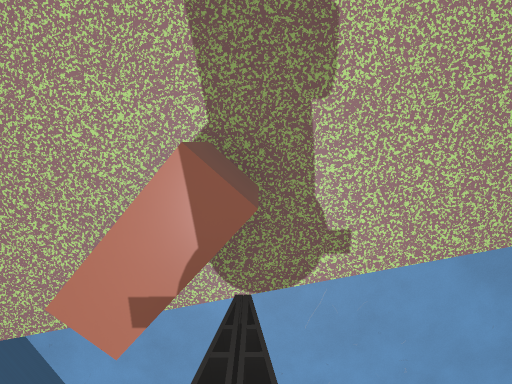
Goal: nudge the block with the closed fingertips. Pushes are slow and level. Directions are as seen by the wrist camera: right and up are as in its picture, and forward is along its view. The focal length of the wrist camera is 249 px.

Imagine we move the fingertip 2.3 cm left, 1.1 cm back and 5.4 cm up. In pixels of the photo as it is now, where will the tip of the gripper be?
(191, 200)

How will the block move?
It slides, and turns counterclockwise by about 30° (seen from above).

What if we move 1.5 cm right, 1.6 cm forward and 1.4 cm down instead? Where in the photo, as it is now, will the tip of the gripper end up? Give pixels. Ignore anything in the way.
(273, 320)

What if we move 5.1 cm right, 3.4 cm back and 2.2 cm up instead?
(381, 290)
